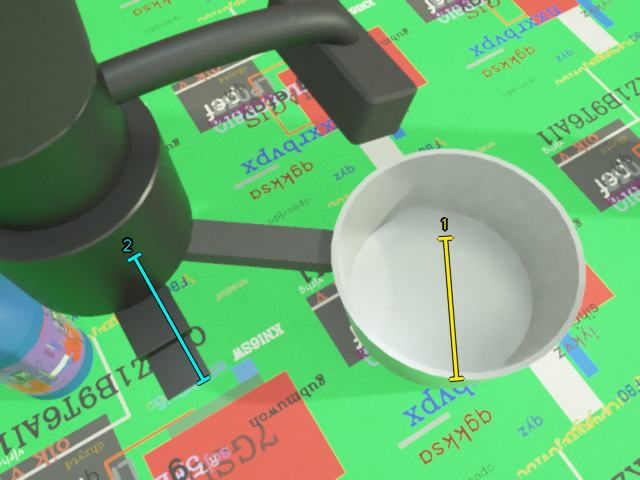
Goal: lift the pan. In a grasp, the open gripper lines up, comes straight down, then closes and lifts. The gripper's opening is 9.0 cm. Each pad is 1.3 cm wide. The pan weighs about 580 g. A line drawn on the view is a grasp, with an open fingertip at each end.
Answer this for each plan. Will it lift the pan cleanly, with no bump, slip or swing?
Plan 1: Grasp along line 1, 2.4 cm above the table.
No
